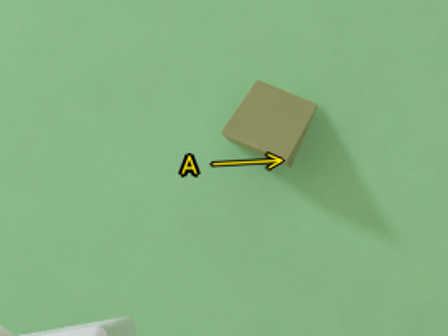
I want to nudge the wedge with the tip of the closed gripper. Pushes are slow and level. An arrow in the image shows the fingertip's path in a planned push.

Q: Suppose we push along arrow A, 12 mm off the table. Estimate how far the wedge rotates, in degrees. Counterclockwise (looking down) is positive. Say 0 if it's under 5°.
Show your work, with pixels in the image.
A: The push goes from (212, 164) to (281, 160).
In the image, it goes mostly right.
The center of mass is at (268, 129).
The push's line passes below the center of mass.
Pushing right, below the center of mass, turns it counterclockwise.
Answer: 18
